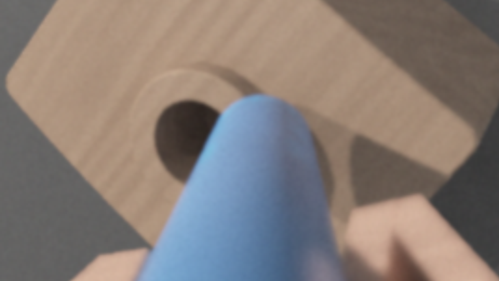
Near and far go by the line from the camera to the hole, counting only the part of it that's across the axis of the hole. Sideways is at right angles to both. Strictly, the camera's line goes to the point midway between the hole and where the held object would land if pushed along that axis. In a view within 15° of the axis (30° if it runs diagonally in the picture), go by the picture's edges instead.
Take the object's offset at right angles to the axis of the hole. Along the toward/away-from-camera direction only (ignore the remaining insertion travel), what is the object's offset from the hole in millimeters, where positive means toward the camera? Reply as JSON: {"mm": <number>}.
{"mm": 11.4}
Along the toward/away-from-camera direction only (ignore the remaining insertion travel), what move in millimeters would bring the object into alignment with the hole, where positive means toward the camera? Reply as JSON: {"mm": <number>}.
{"mm": -11.4}
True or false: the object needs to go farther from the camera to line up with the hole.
True
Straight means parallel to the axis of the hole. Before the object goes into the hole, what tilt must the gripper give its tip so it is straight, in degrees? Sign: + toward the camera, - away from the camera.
+23°
